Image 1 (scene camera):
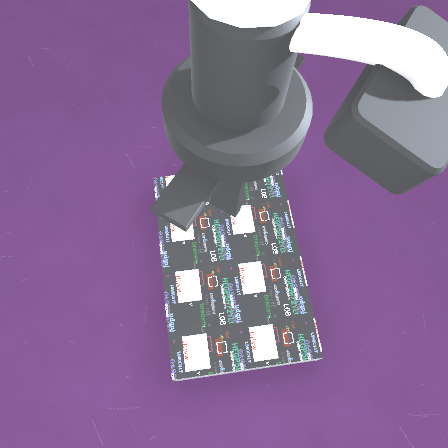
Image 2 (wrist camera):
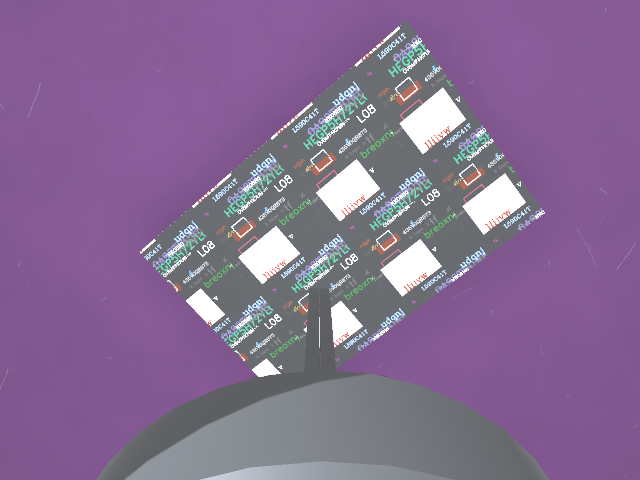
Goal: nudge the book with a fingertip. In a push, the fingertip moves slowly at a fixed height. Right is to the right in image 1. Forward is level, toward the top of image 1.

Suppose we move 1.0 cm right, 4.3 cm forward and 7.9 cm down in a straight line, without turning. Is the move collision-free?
No.
